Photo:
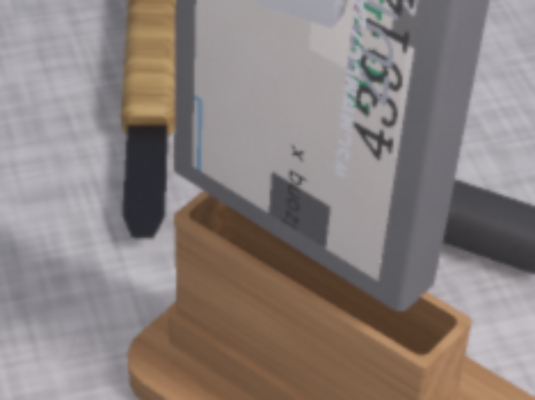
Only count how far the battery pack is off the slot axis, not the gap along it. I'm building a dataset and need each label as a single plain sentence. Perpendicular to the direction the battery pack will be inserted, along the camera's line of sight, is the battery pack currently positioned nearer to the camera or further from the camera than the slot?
It is positioned further from the camera.
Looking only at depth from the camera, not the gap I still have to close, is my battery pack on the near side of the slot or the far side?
It's on the far side.
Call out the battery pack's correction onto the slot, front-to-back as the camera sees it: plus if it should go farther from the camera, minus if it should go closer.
-4 mm
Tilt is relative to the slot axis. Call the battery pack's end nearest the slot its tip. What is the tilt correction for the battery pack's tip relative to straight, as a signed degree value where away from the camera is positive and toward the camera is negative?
+2°
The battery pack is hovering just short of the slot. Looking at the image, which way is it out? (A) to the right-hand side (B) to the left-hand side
B
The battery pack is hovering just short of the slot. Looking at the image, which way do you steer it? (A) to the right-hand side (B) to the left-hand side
A
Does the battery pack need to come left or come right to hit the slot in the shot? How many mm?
Right, 4 mm
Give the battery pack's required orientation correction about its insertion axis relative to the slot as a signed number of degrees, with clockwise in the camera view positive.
-2°
